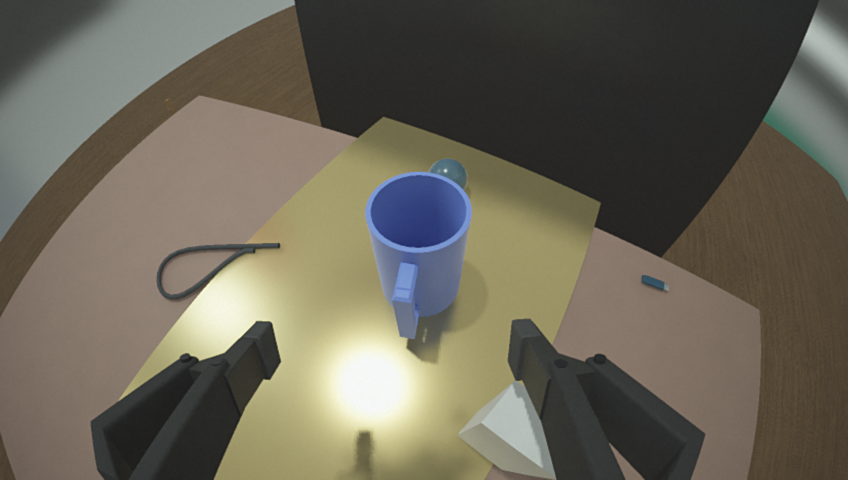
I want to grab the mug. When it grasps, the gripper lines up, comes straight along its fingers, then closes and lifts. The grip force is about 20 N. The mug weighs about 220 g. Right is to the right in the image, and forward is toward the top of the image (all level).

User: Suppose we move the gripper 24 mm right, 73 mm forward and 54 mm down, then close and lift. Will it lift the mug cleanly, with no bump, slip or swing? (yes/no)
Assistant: yes

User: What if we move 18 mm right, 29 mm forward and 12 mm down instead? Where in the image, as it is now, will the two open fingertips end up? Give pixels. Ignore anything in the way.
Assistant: (330, 297) and (531, 292)

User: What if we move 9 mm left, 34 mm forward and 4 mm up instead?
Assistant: (270, 272) and (482, 269)

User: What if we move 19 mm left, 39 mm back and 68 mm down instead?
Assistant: (285, 434) and (454, 441)
